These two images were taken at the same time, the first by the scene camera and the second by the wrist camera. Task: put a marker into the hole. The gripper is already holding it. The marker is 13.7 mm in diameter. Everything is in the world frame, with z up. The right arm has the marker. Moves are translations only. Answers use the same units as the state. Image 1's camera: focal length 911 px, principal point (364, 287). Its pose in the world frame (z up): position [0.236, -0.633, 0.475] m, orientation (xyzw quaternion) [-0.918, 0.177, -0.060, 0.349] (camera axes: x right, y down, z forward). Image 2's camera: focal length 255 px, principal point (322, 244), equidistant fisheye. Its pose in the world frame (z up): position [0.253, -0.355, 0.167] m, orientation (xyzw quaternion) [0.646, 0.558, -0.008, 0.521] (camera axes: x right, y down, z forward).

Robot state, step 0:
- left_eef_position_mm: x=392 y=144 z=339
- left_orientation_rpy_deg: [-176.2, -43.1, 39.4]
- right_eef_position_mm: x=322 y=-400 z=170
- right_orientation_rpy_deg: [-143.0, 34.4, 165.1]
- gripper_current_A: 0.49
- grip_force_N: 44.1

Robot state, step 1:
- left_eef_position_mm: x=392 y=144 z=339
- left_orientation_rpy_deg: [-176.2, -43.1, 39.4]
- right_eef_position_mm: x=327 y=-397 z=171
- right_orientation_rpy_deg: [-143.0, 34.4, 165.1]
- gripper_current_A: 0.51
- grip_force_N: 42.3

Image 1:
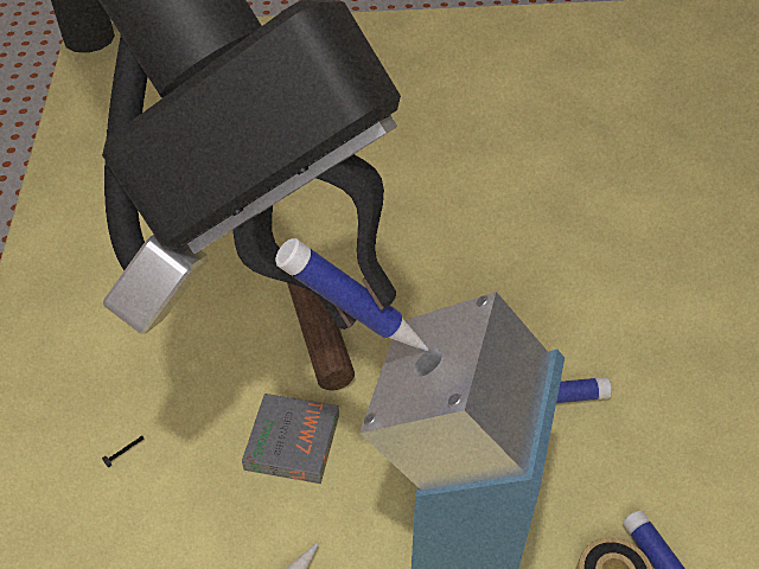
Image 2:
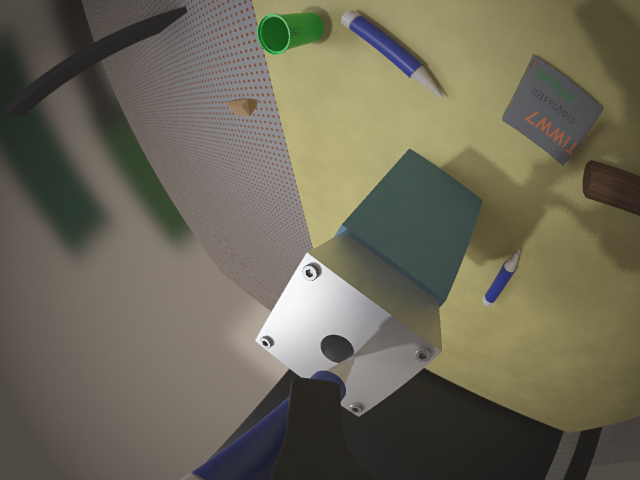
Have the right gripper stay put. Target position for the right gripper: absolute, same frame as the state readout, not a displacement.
x=327 y=-397 z=171
